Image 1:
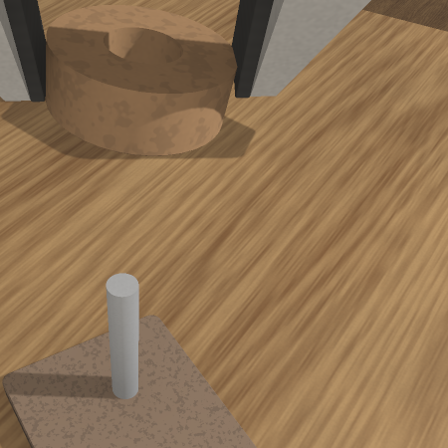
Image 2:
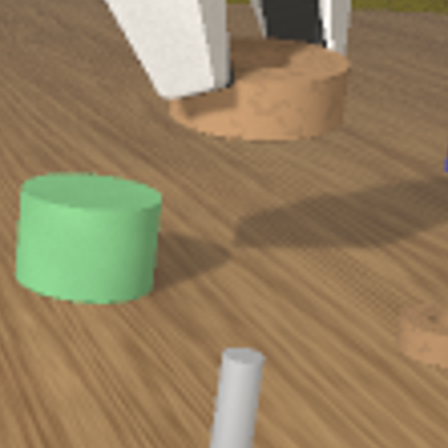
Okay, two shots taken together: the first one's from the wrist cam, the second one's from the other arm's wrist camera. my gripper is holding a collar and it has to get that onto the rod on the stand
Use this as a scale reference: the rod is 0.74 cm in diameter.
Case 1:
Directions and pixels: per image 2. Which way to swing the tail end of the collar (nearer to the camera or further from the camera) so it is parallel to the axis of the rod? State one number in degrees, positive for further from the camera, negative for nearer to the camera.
7
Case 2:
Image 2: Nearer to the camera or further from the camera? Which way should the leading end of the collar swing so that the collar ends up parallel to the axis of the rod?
nearer
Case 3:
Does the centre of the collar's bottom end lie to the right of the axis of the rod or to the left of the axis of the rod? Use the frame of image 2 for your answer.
left
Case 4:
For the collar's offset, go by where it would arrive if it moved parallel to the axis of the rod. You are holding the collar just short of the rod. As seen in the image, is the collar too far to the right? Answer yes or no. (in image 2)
No
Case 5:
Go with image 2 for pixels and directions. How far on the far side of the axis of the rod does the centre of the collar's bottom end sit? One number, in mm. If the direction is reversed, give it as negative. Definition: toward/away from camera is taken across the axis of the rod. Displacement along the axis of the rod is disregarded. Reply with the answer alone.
-1
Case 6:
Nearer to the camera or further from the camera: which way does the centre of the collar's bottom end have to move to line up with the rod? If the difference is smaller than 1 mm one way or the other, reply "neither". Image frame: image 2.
further
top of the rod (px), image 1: (122, 284)
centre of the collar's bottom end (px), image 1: (135, 106)
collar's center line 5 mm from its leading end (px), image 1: (139, 76)
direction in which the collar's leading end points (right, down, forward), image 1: [-0.13, 0.64, 0.76]
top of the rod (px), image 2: (243, 355)
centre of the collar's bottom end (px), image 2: (254, 114)
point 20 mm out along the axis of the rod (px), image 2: (258, 250)
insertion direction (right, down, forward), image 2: [-0.06, 0.95, 0.29]
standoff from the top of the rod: 44 mm
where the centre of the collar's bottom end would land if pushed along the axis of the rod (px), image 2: (222, 354)
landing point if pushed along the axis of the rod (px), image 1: (135, 293)
